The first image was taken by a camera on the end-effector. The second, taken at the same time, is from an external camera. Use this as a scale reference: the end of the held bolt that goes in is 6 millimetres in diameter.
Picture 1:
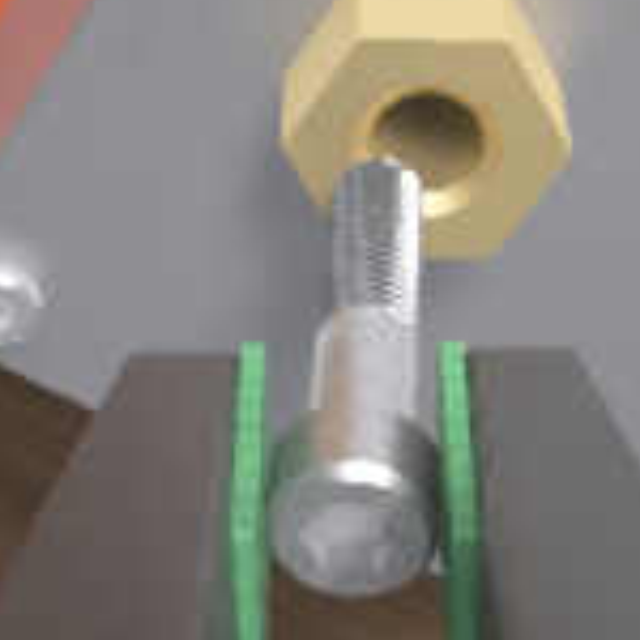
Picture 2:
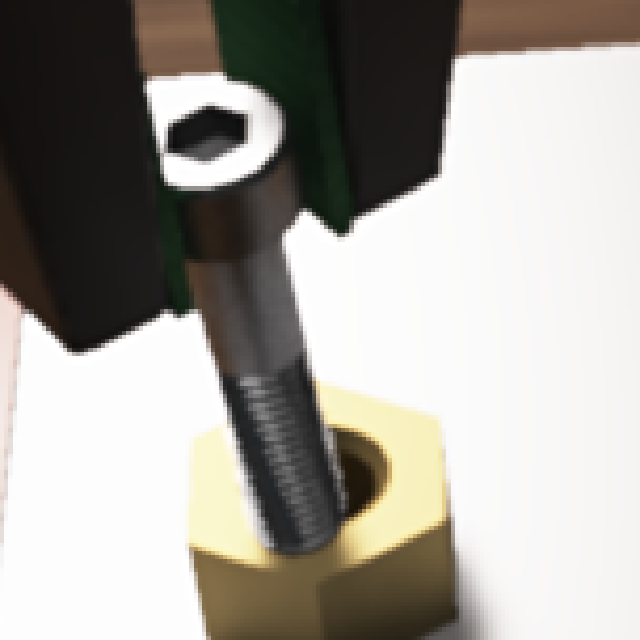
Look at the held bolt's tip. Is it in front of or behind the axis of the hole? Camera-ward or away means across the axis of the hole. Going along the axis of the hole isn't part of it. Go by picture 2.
In front
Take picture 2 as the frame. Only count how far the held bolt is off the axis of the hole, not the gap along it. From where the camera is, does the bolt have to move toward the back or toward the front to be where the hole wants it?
back
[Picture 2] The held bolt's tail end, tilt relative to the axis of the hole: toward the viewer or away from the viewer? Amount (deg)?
3° toward
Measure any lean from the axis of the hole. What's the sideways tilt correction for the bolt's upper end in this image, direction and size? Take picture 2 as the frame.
Right, 3°
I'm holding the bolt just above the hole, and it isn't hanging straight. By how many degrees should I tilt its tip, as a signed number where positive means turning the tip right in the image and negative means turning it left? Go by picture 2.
-3°
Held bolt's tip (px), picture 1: (378, 195)
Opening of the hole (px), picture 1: (426, 151)
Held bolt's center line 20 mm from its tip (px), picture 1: (362, 390)
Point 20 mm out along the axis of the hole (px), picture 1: (440, 336)
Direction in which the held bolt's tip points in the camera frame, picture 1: [0.07, -0.58, 0.81]
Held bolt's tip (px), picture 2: (299, 522)
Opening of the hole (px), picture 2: (315, 477)
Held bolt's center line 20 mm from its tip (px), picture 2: (244, 292)
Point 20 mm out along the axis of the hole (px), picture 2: (277, 233)
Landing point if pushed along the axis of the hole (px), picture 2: (299, 526)
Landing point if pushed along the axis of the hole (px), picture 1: (378, 192)
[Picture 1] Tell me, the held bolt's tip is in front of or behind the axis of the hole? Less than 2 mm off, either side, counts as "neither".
Behind
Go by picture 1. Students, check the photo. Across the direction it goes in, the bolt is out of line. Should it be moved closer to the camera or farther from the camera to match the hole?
Closer
